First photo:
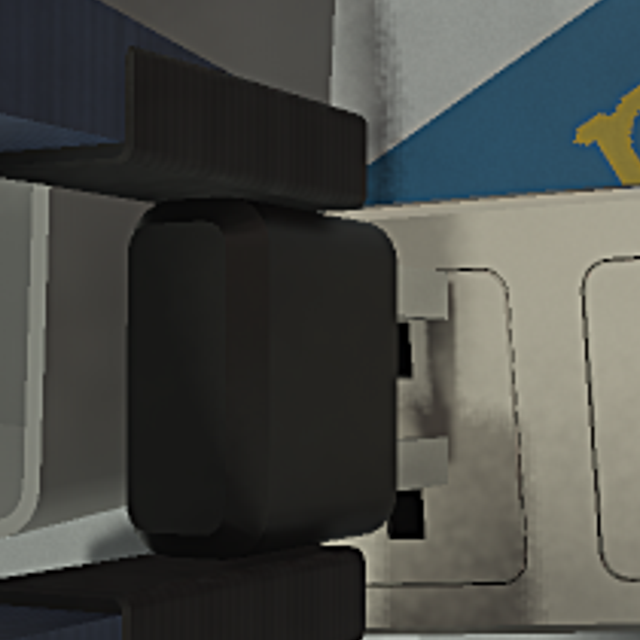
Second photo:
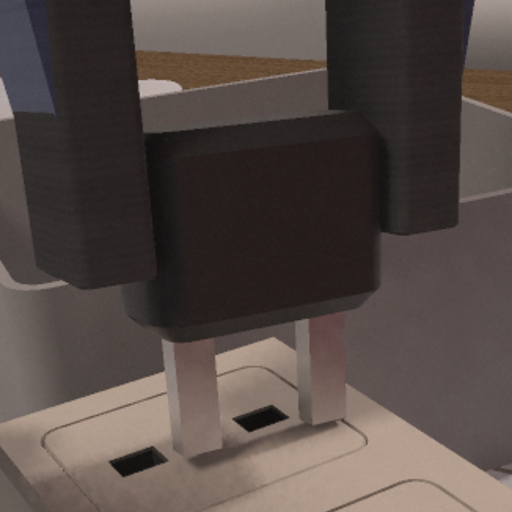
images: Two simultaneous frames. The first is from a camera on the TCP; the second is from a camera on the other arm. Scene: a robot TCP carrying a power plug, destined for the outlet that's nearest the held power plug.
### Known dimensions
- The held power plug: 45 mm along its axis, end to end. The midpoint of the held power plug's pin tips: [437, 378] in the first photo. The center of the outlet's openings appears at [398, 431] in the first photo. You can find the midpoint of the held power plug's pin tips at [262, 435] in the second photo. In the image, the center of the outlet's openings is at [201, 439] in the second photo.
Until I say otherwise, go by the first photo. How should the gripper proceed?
Tilt the power plug's rear end 6° down in the image and 9° towards the camera, pivoting on its tip. Turn it 3° counterclockwise, as seen from its rear end. Move the power plug 5.9 mm down in the image and 7.8 mm away from the camera. Then push it straight in.
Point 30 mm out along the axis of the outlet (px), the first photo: [277, 462]
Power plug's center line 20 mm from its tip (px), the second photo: [254, 307]
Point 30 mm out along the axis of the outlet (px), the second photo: [184, 254]
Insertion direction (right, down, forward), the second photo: [0.06, 0.82, 0.57]
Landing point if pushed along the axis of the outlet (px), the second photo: [262, 443]
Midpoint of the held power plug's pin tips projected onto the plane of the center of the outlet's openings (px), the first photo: [441, 377]
